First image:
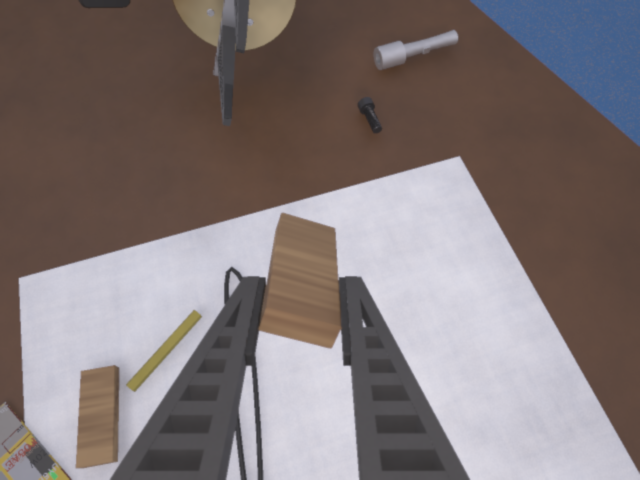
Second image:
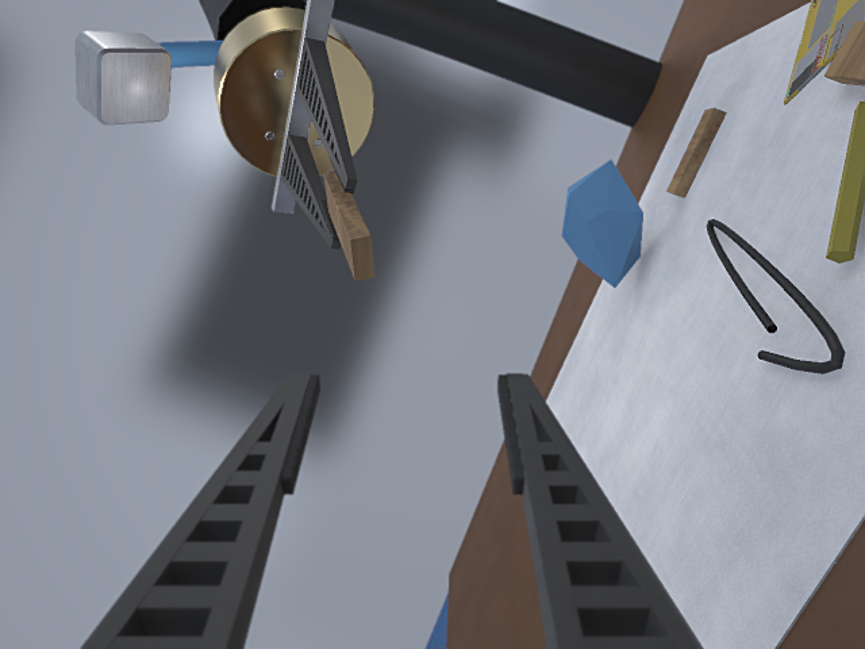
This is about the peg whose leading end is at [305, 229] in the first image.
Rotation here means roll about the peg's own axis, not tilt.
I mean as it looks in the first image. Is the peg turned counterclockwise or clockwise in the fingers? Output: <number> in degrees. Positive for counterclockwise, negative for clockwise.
-19
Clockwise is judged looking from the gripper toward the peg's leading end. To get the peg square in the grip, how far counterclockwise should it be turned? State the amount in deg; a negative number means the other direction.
19
